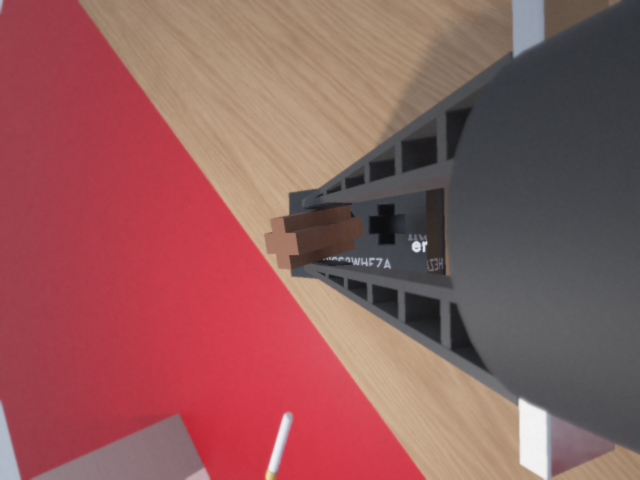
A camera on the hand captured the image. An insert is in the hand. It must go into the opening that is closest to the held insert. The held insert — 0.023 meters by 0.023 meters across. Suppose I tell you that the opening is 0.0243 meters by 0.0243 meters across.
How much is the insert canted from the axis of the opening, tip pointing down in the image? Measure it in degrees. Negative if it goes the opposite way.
-10
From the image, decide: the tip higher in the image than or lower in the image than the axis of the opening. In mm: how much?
1.8 mm lower
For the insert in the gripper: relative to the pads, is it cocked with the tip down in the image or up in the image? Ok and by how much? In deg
10 deg up
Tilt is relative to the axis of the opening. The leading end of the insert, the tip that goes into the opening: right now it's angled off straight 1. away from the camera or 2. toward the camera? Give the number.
2
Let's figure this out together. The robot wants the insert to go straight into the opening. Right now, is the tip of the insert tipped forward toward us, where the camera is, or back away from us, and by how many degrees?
Forward toward us, 3 degrees.
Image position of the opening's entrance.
(386, 224)
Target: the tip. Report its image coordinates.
(345, 227)
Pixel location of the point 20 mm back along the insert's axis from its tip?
(318, 234)
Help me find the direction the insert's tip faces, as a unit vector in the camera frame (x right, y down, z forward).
[0.71, -0.20, 0.67]
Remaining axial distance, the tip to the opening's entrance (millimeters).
39.1 mm
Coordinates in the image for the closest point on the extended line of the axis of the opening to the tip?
(345, 223)
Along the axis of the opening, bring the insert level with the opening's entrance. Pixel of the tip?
(386, 227)
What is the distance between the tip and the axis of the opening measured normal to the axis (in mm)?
1.8
